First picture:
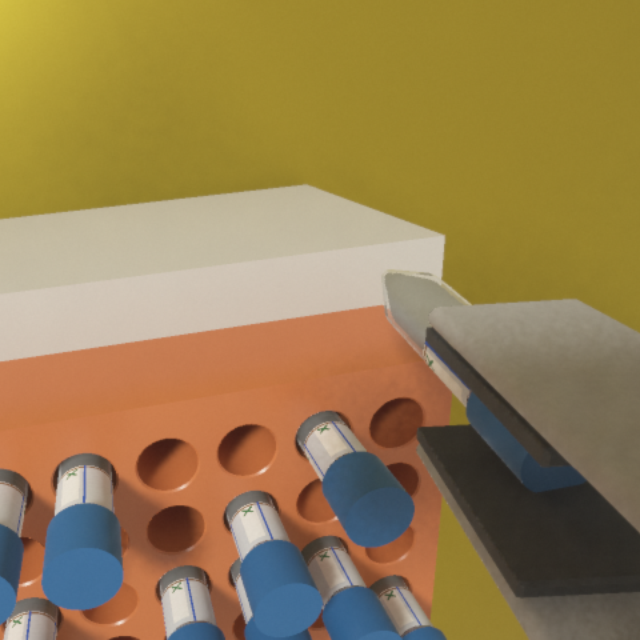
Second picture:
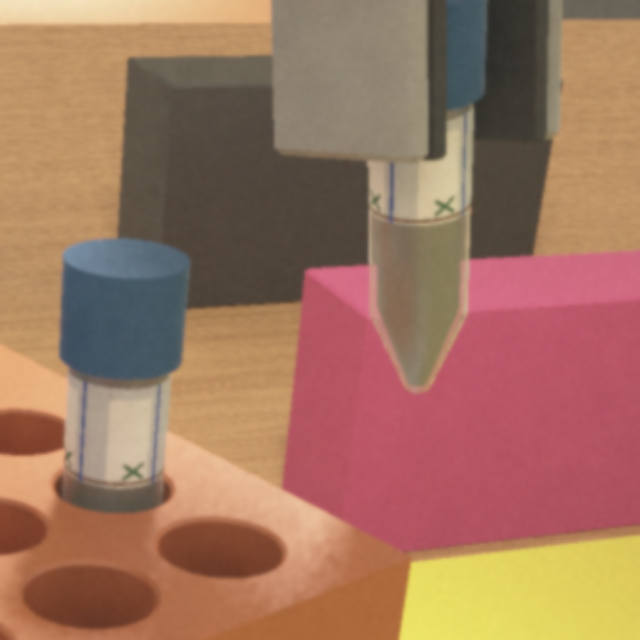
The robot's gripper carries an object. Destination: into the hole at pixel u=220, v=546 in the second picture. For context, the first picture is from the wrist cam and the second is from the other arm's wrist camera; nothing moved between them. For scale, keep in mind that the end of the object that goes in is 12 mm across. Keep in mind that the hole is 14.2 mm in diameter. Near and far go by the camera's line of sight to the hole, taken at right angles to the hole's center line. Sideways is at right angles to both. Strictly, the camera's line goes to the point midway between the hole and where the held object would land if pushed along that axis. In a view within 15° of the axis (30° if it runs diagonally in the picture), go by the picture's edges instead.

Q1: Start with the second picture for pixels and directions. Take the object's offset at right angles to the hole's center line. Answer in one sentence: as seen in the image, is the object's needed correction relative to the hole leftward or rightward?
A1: Its needed correction is leftward.
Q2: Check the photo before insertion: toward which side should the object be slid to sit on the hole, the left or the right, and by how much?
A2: The left, 21 mm
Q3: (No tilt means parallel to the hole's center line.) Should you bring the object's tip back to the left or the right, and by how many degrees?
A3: The left, 7°
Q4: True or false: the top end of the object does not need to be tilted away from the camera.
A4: False
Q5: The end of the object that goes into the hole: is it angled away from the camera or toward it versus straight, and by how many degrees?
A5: Away from the camera, 7°
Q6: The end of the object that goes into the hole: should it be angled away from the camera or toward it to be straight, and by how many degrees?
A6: Toward the camera, 7°
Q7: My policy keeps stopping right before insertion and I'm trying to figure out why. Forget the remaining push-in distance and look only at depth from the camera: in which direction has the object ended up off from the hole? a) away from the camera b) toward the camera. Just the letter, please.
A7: a
